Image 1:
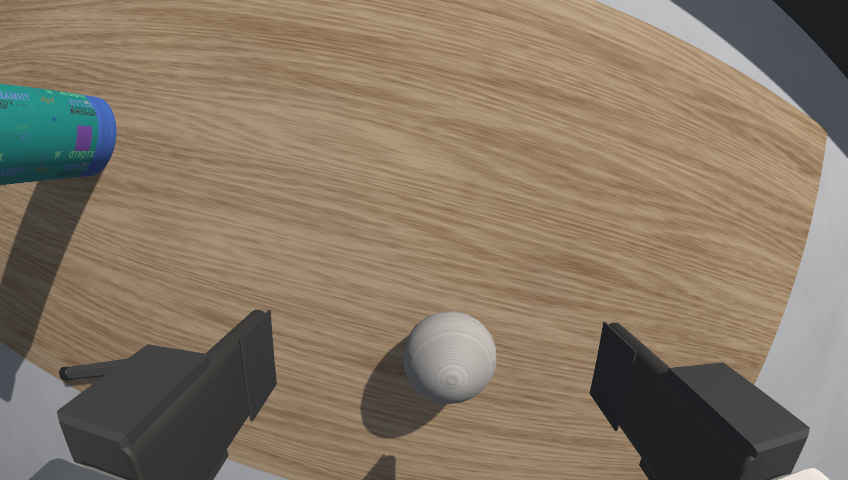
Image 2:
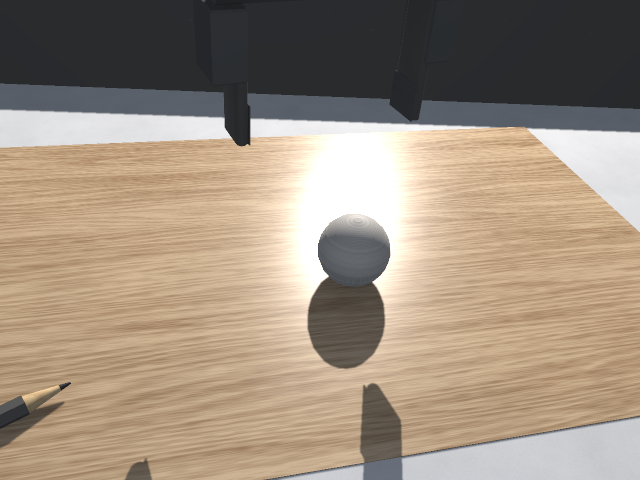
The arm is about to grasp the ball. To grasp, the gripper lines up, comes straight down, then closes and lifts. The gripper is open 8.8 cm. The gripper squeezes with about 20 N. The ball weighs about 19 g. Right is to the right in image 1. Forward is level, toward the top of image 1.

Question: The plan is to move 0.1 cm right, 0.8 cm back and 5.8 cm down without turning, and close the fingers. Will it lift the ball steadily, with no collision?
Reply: No.

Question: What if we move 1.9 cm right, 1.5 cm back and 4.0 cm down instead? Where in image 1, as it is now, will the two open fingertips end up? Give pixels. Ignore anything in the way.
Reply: [365, 343] and [598, 347]

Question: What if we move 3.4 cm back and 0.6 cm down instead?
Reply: [294, 436] and [572, 443]

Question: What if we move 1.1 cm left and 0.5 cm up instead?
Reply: [230, 353] and [565, 370]

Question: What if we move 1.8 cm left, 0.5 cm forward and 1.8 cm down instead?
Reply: [239, 307] and [523, 322]

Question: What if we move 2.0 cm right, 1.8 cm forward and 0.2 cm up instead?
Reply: [339, 289] and [670, 297]

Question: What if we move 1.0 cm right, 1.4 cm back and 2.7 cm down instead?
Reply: [332, 355] and [588, 361]

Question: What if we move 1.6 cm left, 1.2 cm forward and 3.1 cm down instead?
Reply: [255, 275] and [520, 287]
